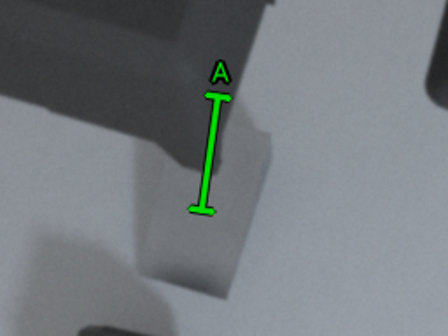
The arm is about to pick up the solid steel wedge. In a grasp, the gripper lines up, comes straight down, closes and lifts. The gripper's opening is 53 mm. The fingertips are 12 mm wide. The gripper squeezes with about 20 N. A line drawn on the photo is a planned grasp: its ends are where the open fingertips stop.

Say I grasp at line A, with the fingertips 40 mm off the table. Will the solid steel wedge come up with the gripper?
No.
